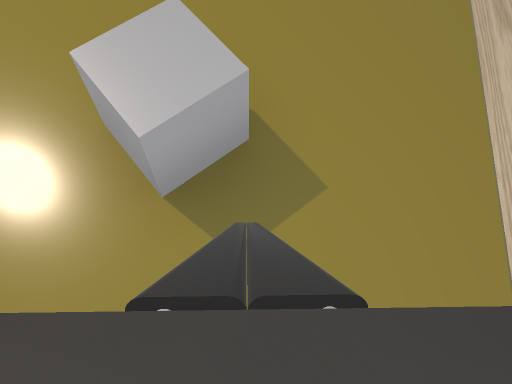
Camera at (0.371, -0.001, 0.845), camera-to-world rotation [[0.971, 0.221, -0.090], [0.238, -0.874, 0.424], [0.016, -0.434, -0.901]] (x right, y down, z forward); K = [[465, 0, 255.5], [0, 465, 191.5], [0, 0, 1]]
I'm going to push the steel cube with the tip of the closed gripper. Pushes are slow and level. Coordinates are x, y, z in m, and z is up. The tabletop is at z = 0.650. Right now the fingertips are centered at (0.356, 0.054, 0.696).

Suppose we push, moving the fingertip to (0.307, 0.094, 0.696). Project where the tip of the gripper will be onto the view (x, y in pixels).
(149, 107)

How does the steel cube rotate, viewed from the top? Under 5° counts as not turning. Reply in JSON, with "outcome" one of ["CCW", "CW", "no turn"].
{"outcome": "CW"}

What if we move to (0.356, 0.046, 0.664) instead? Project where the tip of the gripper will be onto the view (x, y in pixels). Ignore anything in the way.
(241, 278)

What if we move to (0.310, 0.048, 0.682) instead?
(122, 231)

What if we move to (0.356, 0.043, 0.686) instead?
(239, 267)

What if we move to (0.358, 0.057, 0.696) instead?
(252, 224)

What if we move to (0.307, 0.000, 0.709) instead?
(25, 351)

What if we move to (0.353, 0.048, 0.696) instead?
(231, 244)

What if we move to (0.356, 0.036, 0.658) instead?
(235, 305)
